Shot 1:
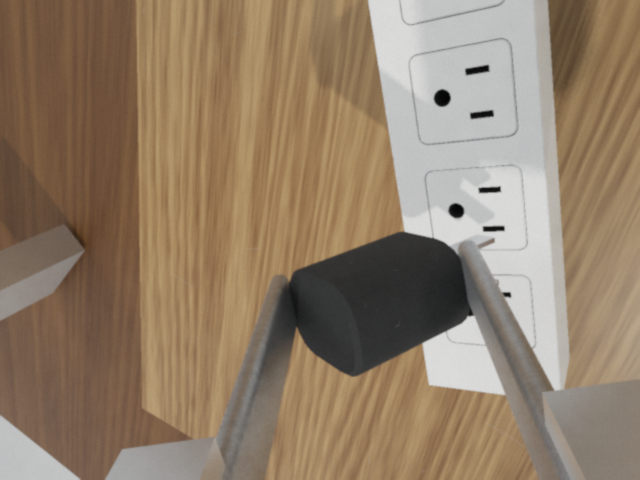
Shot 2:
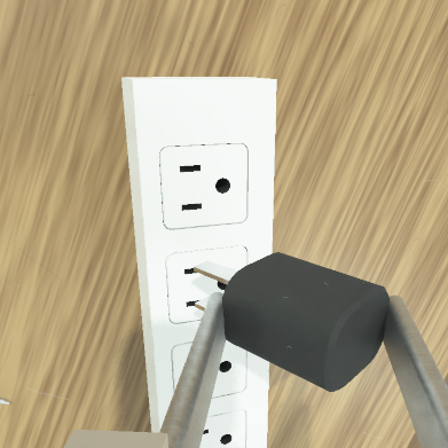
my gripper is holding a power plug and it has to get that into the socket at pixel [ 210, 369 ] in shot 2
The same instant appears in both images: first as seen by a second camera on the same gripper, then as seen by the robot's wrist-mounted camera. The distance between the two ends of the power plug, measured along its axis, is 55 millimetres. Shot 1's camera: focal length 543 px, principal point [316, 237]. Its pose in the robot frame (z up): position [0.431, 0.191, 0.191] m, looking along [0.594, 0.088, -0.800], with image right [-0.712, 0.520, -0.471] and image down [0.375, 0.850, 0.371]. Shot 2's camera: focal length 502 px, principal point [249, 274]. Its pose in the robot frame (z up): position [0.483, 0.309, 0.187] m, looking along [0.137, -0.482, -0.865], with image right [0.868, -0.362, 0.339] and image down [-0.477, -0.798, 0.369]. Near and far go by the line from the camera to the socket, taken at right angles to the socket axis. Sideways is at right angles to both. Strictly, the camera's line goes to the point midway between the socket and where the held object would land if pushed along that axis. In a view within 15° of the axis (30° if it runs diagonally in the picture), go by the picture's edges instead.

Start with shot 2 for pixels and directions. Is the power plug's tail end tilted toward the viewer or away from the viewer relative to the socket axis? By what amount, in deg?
16 deg away
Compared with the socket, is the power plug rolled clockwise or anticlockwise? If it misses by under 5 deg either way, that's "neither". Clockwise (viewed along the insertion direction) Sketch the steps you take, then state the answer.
Across its leading end, its midline runs from [211, 258] to [212, 297]
Matched to the socket, that would run from [211, 258] to [211, 297]
So it's rolled about 1° anticlockwise
So: neither
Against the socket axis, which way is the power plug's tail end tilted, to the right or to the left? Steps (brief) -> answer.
Leading end at [211, 278]
50 mm back along its center line: [346, 333]
If it were straight, that would be at [269, 356]
The difference has a component of 85.4 px to the right
At about 3.91 px/mm, that's 85.4 / 3.91 = 21.8 mm
Its tail end leans asin(21.8 / 50) = 26° that way, so its leading end points to the left
So: right
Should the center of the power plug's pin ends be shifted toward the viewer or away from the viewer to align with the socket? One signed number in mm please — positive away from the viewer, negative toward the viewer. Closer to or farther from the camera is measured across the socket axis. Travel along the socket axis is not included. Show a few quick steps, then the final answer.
Shot 2: leading end at [211, 278], socket at [210, 369]
Shot 1: leading end at [475, 255], socket at [461, 95]
Let g be the gap along the axis, d the offset away from shot 2's camera, and s the offset to the right in shot 2
s ≈ 16.6 mm
In shot 2 it looks -25.7 mm out along the axis: 0.59 g + 0.8 d - 0.06 s = -25.7
In shot 1 it looks 42.1 mm across the axis (down is positive): -1.0 d + 0.02 s = 42.1
Solving: g = 14.8 mm, d = -41.8 mm
So: 41.8
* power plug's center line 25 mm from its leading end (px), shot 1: [410, 283]
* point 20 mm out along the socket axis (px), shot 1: [442, 107]
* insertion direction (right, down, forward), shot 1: [0.47, -0.37, 0.80]
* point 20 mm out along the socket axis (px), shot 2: [226, 399]
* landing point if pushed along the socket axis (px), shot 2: [200, 262]
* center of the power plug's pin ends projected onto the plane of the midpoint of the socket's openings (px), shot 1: [486, 237]
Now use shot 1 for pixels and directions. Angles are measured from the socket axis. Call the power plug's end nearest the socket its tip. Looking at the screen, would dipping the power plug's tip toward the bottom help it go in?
Yes
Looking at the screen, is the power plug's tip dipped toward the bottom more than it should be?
No
